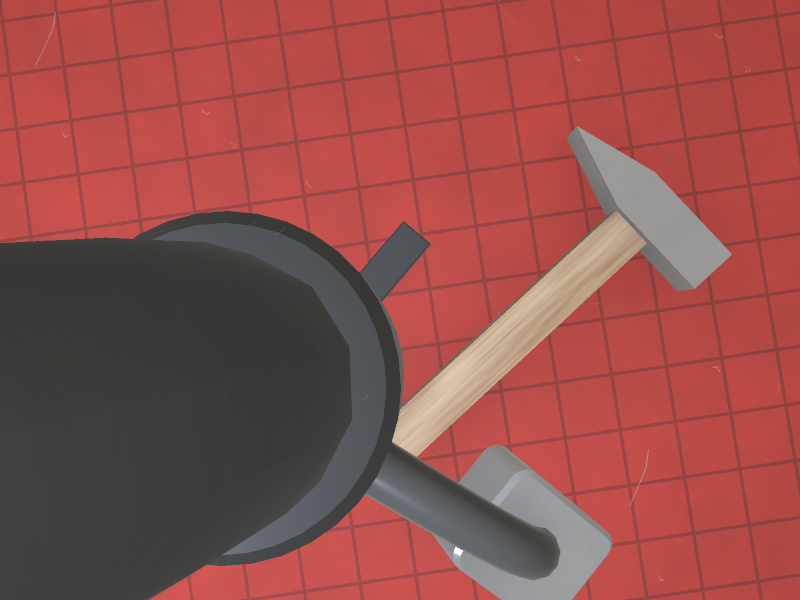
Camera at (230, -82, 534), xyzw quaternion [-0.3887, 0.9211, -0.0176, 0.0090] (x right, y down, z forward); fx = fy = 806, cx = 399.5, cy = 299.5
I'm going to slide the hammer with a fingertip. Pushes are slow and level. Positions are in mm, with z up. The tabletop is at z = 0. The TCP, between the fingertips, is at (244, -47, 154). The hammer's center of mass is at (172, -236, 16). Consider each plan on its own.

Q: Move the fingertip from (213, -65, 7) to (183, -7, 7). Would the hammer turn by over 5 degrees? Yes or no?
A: No

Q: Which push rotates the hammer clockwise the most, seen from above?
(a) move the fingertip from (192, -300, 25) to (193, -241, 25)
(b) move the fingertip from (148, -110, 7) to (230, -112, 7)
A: (b)

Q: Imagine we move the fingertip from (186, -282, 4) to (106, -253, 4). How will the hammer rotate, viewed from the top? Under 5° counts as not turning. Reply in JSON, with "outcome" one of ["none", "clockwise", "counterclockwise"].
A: {"outcome": "clockwise"}

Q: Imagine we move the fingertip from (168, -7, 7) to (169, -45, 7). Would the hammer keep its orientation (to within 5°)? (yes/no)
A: yes

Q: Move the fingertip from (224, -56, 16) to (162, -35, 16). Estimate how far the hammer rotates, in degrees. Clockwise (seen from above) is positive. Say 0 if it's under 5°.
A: -10

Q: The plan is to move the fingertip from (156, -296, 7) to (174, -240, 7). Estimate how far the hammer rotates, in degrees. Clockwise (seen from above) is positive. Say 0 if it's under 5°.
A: 0
